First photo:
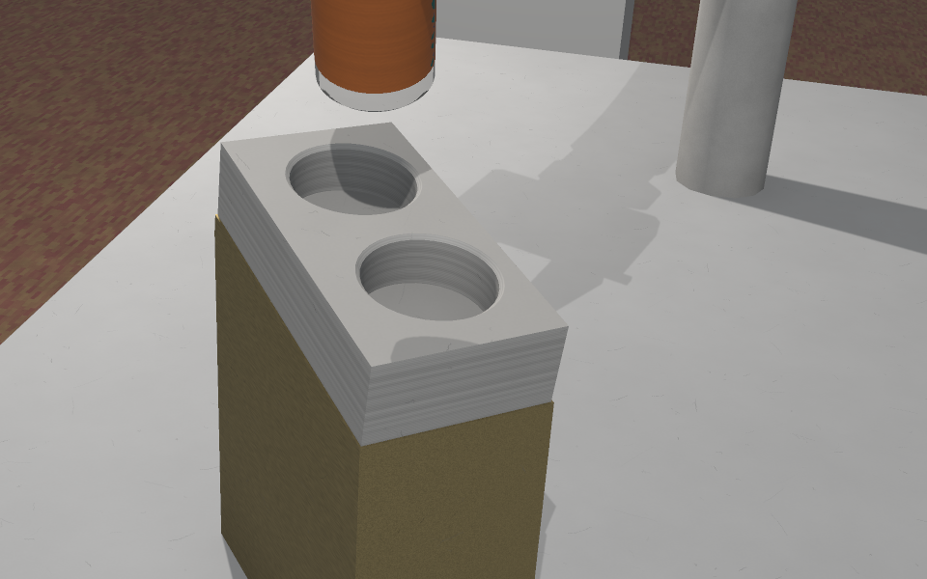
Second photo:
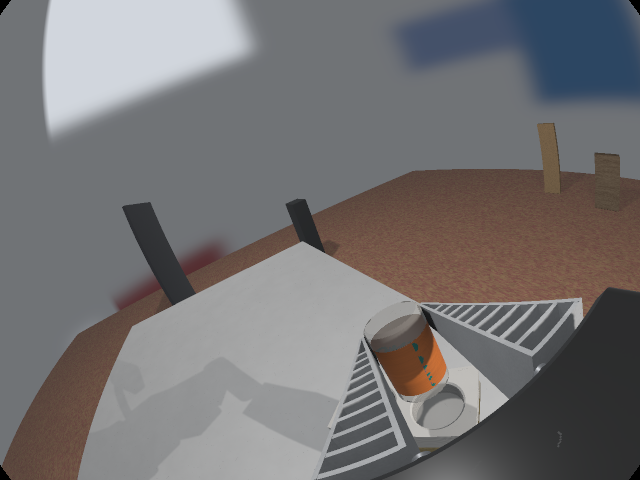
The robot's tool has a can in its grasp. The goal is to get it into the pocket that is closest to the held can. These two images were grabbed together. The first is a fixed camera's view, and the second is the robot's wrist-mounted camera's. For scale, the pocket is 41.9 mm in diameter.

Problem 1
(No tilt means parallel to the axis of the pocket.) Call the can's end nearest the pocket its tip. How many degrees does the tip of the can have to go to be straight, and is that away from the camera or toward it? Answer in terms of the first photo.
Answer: 13°, toward the camera
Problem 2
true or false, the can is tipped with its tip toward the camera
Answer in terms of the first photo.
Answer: false
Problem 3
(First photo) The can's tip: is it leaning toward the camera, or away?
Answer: away
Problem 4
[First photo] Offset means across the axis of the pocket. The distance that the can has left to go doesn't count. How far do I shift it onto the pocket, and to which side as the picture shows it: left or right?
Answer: 3.2 mm to the left
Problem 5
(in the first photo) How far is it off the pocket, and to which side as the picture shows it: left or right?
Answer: 3.2 mm to the right
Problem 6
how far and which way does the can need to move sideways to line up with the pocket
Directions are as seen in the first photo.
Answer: 3.2 mm left
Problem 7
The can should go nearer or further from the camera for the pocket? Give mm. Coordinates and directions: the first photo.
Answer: Further, 1.6 mm.
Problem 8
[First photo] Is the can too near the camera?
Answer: Yes
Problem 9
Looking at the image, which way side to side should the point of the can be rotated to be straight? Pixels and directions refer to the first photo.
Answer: Left
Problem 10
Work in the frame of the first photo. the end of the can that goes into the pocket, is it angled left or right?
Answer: right
